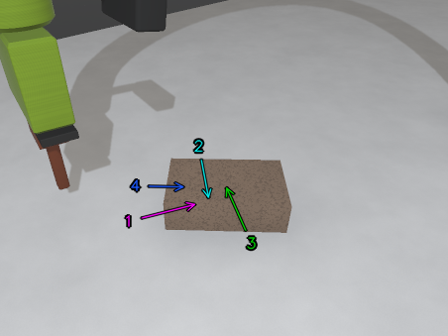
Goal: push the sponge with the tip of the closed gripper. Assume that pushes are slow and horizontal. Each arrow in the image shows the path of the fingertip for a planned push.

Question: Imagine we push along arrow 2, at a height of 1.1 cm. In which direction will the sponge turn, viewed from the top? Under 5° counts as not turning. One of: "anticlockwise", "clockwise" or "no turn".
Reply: anticlockwise

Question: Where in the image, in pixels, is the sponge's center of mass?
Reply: (225, 193)

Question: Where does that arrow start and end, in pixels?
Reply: From (201, 159) to (208, 197)
